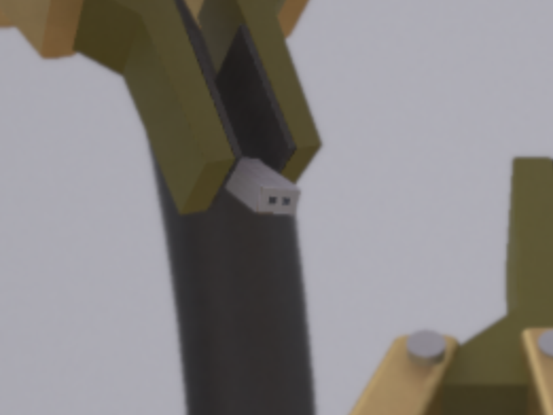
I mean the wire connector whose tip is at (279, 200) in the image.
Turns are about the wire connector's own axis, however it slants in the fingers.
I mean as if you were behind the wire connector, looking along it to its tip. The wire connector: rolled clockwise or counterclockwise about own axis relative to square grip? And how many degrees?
14° counterclockwise
